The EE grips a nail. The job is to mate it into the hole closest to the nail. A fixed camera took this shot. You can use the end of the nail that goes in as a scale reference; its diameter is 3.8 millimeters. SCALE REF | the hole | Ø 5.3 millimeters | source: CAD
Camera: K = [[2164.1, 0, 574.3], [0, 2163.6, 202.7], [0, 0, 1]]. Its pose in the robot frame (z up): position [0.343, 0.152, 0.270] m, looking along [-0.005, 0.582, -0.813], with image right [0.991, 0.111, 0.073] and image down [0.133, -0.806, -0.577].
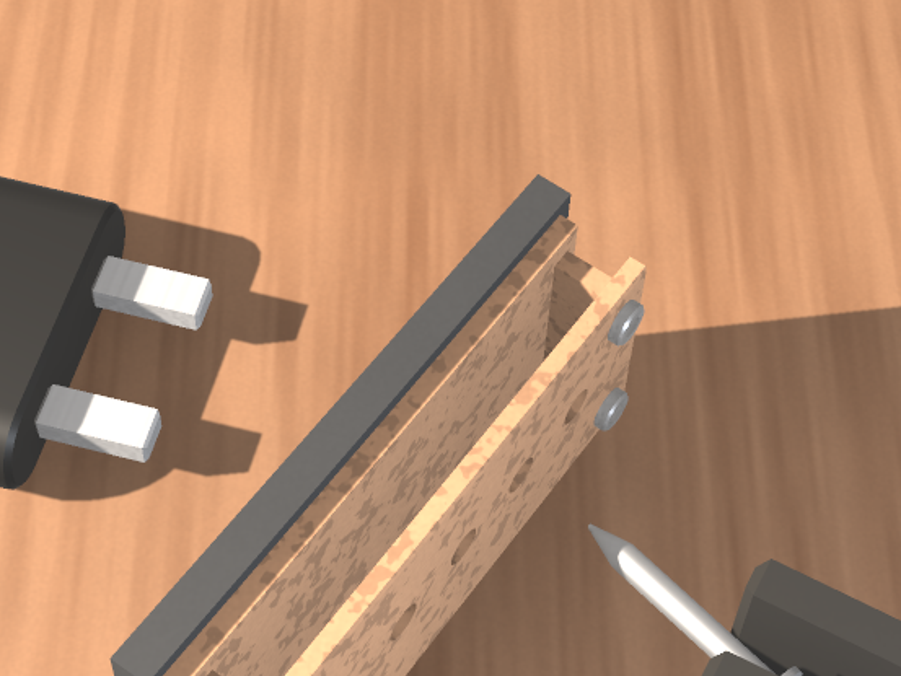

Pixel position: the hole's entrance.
(521, 475)
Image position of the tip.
(589, 525)
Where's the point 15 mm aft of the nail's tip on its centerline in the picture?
(675, 604)
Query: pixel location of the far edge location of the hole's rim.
(525, 477)
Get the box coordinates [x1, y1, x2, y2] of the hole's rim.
[509, 457, 533, 492]
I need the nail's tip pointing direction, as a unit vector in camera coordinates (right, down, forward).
[-0.71, -0.60, 0.37]
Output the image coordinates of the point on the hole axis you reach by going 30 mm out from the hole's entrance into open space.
(719, 603)
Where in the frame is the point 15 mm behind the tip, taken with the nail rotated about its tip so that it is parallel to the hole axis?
(689, 589)
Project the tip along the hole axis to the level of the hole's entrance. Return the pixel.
(519, 480)
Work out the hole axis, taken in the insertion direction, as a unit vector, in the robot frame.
[-0.88, 0.47, 0.00]
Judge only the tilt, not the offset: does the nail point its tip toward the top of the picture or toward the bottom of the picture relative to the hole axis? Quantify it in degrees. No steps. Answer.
9° up
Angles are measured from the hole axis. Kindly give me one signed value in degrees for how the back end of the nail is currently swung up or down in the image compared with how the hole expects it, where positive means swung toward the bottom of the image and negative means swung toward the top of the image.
+9°
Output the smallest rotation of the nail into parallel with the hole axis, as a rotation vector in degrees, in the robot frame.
[0, 1, 10]
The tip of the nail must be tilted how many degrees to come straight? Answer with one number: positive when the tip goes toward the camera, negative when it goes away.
+5°
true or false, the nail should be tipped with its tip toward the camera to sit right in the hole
true
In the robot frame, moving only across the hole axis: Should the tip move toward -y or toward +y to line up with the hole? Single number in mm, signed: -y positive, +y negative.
-0.3
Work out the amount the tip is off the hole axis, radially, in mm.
0.9
